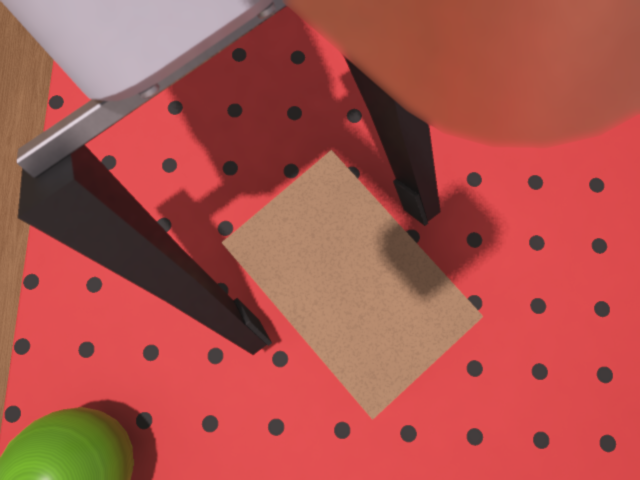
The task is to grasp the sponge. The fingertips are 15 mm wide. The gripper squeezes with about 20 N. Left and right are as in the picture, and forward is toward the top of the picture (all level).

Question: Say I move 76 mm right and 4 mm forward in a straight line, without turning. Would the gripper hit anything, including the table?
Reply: Yes
